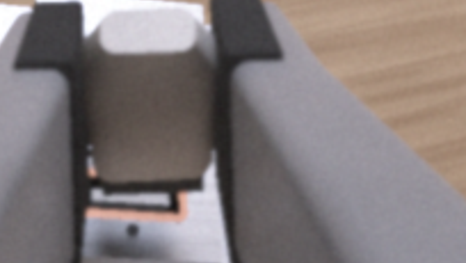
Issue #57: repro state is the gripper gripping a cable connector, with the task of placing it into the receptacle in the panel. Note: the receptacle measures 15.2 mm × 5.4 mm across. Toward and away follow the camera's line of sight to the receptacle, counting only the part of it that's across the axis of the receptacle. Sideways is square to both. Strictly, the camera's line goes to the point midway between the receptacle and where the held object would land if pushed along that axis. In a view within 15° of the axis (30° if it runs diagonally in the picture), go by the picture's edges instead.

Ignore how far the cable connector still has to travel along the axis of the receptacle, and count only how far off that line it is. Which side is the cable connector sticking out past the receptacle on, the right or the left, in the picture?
right
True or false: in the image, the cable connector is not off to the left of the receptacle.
True
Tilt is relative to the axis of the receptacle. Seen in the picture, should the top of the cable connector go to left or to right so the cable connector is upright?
right
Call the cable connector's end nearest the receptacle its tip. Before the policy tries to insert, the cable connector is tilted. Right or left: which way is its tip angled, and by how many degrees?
Right, 13 degrees
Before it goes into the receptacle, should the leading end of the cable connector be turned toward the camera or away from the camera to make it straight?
toward
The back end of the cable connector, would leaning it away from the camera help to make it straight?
Yes
